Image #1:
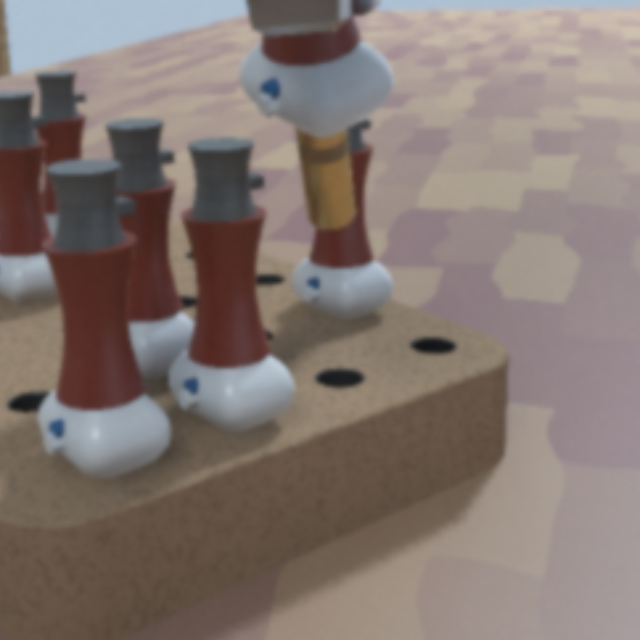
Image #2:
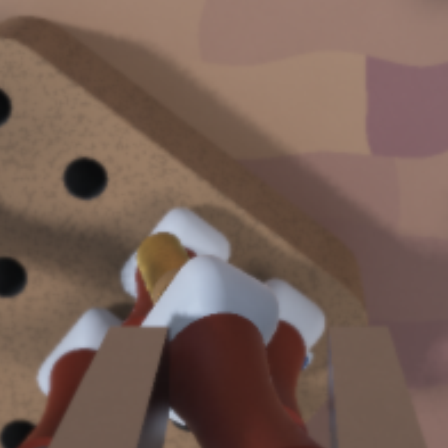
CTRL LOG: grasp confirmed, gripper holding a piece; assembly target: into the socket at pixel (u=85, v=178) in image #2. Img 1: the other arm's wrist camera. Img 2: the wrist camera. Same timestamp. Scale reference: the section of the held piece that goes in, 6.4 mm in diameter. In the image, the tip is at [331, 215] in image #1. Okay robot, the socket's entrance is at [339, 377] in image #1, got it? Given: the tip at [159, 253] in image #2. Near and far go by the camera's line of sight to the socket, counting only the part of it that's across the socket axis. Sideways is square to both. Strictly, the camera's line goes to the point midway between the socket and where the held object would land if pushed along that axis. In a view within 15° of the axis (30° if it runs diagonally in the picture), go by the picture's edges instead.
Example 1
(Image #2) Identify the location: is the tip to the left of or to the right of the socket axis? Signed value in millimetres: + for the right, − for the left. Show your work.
Tip at [159, 253], socket at [85, 178]
Gap along the axis ≈ 31.1 mm
Pushed straight in, it lands at [188, 164]
Its miss has a component of 86.6 px to the right
Scale that way ≈ 5.8 px/mm
Offset = 86.6 / 5.8 = 14.9 mm
Final answer: 14.9
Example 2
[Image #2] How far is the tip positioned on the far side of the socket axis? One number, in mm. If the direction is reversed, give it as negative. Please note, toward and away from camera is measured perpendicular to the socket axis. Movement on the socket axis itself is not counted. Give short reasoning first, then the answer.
Image #2: tip at [159, 253], socket at [85, 178]
Image #1: tip at [331, 215], socket at [339, 377]
Let g be the gap along the axis, d the offset away from image #2's camera, and s the offset to the right in image #2
s ≈ 14.9 mm
In image #2 it looks 3.4 mm out along the axis: 0.44 g + 0.89 d - 0.1 s = 3.4
In image #1 it looks 21.2 mm out along the axis: 0.91 g + 0.24 d - 0.33 s = 21.2
Solving: g = 31.3 mm, d = -10.0 mm
Final answer: -10.0
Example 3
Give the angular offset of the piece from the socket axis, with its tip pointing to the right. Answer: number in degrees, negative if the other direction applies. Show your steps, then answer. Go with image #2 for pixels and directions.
Tip at [159, 253]
30 mm back along its center line: [225, 391]
If it were straight, that would be at [110, 402]
The difference has a component of 101.4 px to the right
At about 9.94 px/mm, that's 101.4 / 9.94 = 10.2 mm
Its tail end leans asin(10.2 / 30) = 20° that way, so its tip points to the left
Final answer: -20
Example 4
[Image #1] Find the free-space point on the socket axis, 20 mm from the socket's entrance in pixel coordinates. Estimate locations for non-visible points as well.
[338, 255]
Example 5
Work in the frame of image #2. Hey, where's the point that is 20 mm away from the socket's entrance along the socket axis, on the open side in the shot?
[52, 232]
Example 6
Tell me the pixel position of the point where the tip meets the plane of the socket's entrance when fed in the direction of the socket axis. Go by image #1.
[334, 430]
